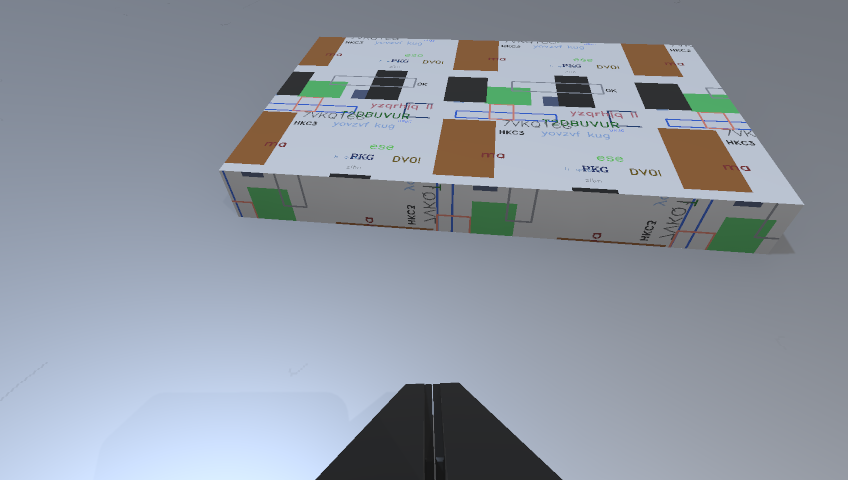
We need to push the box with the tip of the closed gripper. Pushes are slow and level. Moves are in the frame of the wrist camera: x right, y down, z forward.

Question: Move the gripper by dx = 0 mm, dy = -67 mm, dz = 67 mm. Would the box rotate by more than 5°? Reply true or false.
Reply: true
